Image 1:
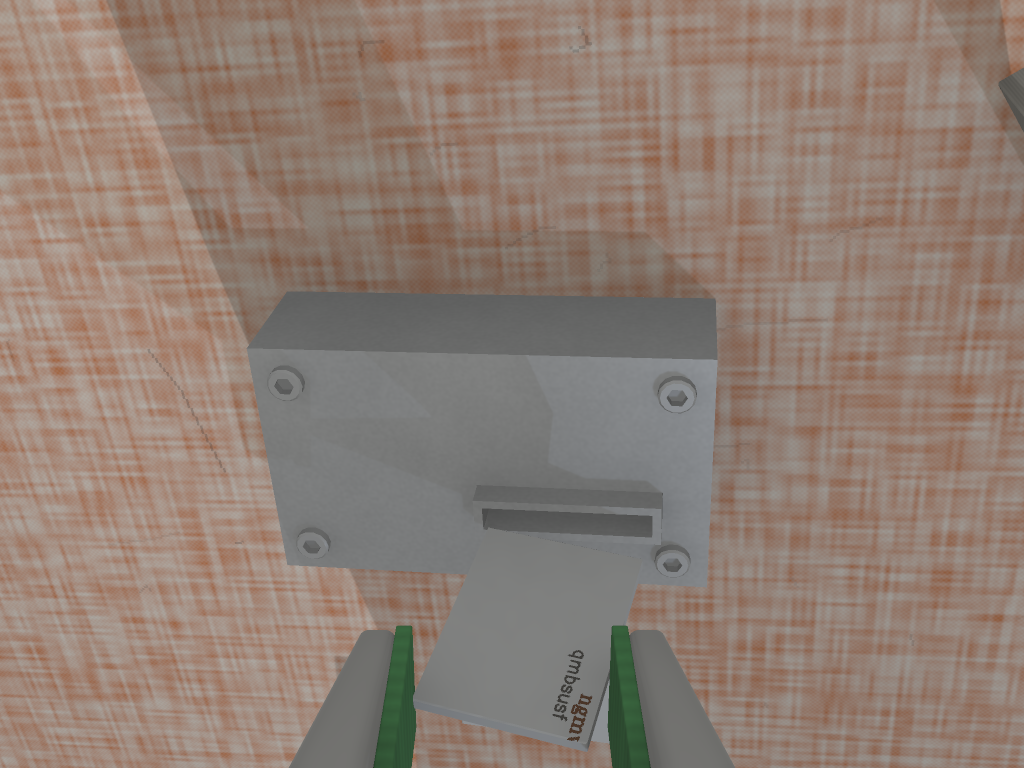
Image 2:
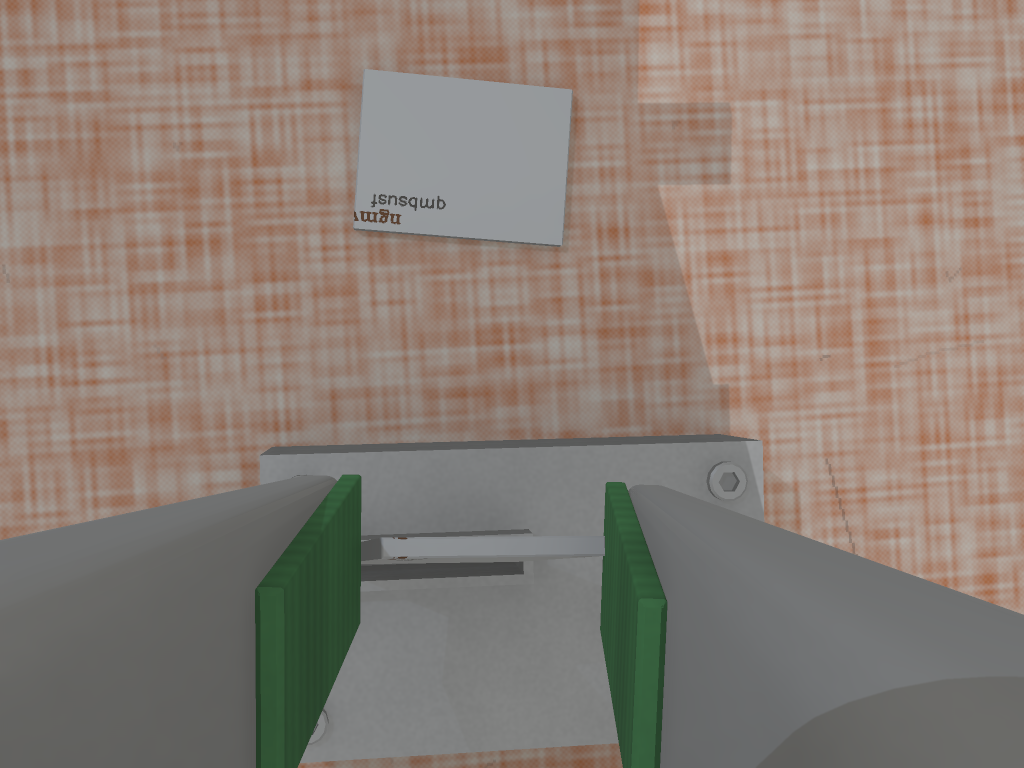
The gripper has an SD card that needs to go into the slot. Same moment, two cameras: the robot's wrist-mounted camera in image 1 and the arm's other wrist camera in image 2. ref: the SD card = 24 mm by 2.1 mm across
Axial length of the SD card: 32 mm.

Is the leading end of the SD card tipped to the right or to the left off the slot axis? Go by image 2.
Left

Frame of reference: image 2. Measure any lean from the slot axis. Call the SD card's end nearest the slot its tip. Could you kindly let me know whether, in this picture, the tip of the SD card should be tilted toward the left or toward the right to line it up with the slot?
The tip should be tilted toward the right.

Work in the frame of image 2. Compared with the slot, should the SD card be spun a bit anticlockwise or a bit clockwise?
anticlockwise

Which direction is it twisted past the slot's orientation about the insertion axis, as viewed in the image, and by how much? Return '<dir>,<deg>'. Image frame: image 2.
clockwise,2

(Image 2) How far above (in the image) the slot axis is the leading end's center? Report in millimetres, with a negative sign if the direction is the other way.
+1.6

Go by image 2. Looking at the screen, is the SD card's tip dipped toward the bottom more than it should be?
Yes
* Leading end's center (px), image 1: (564, 546)
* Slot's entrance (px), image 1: (566, 522)
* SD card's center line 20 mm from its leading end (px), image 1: (525, 652)
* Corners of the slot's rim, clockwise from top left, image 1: (481, 508), (652, 515), (652, 537), (483, 529)
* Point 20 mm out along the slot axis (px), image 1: (552, 611)
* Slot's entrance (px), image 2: (426, 563)
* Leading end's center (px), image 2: (427, 555)
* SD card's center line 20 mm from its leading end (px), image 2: (467, 550)
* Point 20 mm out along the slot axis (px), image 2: (434, 590)
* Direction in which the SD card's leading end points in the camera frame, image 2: [-0.30, 0.17, 0.94]
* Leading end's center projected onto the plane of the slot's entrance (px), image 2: (425, 550)
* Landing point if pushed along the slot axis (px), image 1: (567, 531)

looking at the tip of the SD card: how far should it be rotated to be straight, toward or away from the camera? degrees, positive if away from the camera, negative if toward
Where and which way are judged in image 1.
+11°
